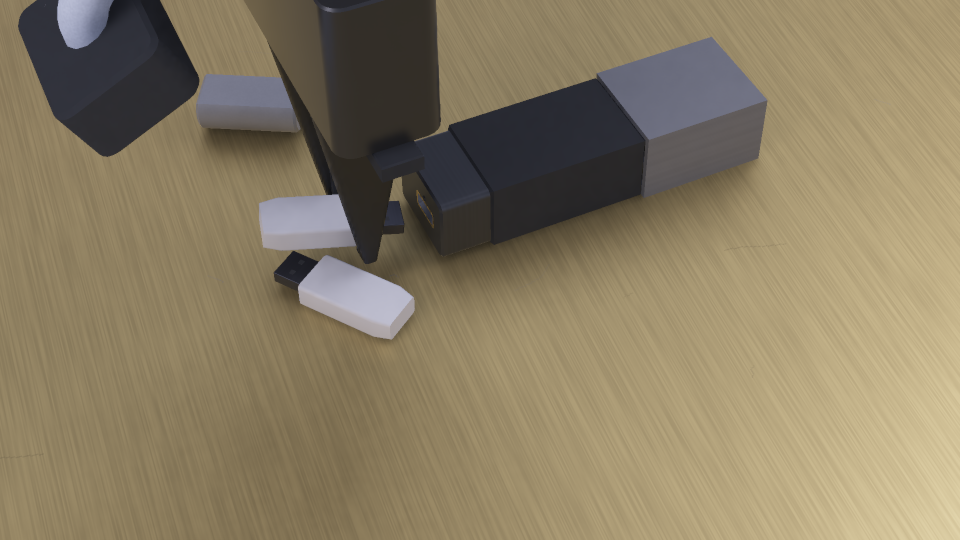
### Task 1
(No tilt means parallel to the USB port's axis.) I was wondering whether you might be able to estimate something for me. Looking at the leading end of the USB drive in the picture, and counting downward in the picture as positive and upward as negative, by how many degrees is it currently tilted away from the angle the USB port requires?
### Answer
+15°
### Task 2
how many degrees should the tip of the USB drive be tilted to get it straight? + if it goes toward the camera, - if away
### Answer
-4°
